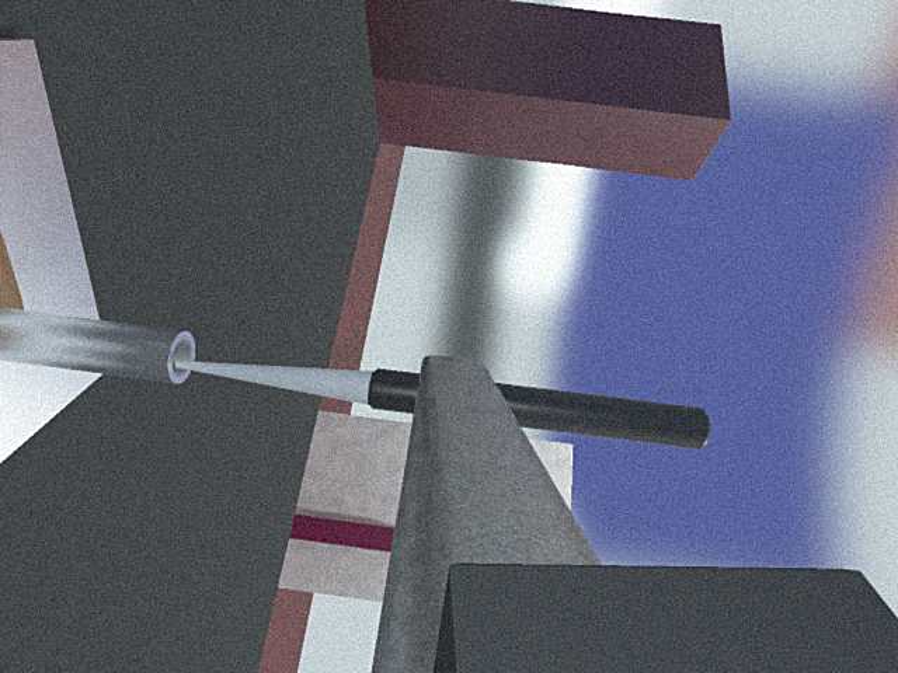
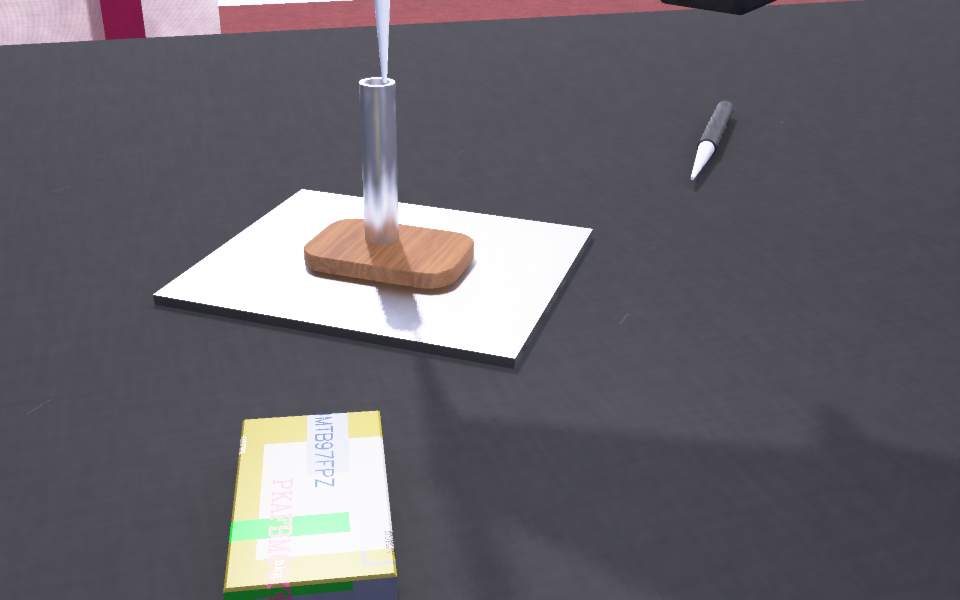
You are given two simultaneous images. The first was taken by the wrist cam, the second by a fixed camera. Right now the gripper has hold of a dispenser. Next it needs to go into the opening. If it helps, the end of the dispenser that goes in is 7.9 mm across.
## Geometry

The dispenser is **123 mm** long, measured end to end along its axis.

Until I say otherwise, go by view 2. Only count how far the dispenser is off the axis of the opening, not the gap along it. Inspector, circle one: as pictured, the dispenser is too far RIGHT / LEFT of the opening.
Right
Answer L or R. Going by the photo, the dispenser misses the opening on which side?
R
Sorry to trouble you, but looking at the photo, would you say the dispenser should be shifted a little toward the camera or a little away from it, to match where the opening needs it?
away
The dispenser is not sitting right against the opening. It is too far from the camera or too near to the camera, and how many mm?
Too near to the camera, by 1.1 mm.
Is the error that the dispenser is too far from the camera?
No
